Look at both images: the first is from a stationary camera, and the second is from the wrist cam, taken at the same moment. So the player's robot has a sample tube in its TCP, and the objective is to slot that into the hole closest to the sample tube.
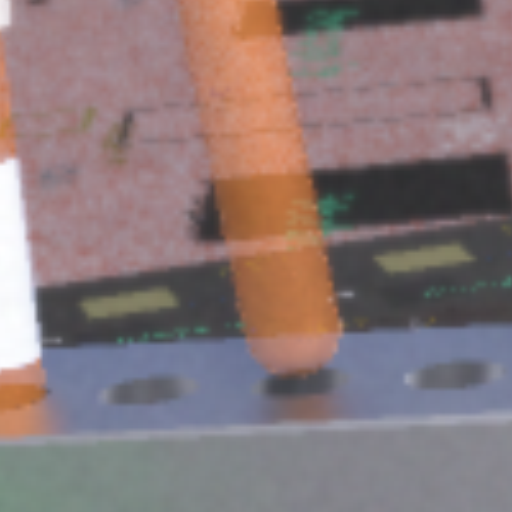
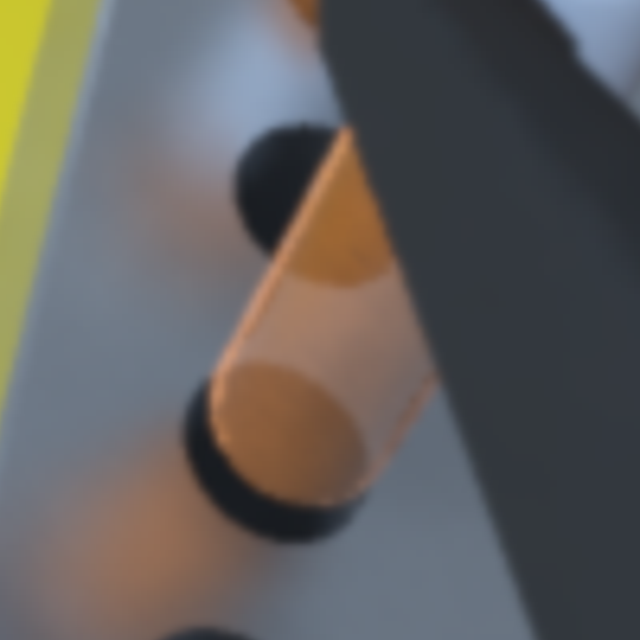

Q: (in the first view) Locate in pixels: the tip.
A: (301, 374)
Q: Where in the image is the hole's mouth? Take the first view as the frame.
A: (301, 383)
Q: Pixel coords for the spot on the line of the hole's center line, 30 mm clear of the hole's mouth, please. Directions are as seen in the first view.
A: (270, 90)
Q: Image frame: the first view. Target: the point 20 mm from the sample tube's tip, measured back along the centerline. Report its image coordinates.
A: (262, 183)
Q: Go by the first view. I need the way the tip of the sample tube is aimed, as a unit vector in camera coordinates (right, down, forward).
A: [0.16, 0.96, 0.23]
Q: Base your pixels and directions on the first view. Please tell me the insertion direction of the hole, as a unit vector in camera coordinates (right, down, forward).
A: [0.08, 0.97, 0.22]
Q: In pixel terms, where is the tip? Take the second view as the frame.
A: (281, 448)
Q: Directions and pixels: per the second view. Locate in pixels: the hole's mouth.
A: (275, 451)
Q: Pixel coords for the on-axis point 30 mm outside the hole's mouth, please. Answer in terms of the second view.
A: (434, 251)
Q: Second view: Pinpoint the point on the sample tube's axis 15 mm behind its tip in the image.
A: (351, 330)
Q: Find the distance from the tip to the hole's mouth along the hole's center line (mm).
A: 0.9
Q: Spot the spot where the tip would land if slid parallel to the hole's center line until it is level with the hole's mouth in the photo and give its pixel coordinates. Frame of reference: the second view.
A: (277, 453)
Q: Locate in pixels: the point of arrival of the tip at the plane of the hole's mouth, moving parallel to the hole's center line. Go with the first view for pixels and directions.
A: (302, 382)
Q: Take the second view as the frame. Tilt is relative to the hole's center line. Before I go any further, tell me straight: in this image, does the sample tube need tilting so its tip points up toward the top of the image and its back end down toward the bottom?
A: Yes
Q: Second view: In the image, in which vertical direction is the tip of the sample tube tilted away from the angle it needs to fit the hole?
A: Down
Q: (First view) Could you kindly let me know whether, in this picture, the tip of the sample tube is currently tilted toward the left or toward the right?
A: The tip is tilted toward the right.
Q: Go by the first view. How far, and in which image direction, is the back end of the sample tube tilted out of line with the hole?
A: 5° to the left
